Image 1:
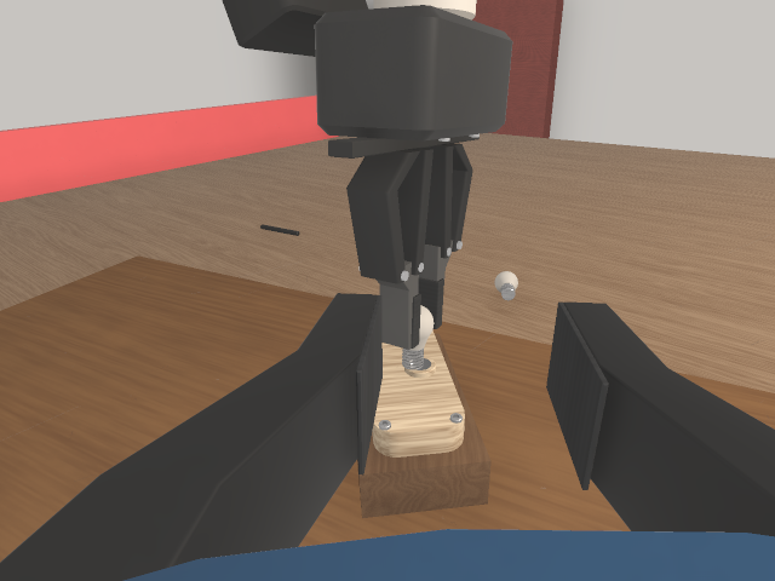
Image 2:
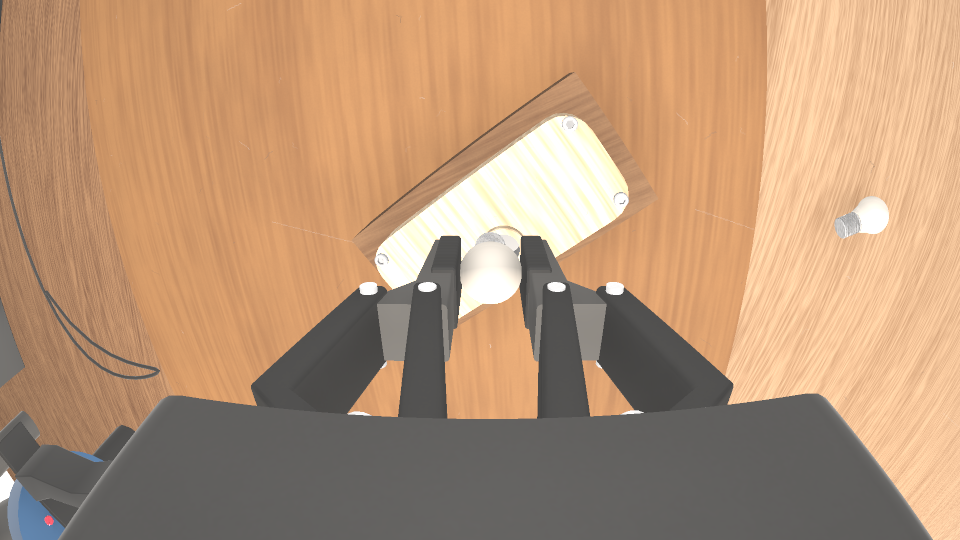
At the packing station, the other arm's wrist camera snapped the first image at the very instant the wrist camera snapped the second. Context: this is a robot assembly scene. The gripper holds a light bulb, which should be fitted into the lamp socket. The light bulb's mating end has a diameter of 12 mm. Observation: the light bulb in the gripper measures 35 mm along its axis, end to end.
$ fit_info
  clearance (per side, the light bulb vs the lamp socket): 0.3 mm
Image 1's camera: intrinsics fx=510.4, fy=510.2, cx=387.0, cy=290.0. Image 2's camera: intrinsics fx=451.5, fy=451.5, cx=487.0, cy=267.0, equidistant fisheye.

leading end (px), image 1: [412, 365]
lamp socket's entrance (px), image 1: [420, 363]
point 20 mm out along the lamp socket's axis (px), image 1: [420, 332]
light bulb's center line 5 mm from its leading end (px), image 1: [412, 357]
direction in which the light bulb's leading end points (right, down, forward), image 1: [-0.02, 0.94, 0.35]
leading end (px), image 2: [490, 245]
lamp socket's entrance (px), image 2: [503, 249]
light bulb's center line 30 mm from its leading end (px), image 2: [490, 278]
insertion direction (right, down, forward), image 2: [0.10, -0.40, 0.91]
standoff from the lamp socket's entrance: 1.5 mm
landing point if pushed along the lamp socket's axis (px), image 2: [490, 244]
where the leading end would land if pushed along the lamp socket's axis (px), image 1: [412, 367]
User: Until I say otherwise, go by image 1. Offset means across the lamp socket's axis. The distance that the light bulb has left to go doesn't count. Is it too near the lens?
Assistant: Yes
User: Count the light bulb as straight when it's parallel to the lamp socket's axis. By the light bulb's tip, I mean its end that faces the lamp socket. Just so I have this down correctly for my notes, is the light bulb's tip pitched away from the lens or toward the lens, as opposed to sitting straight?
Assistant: Toward
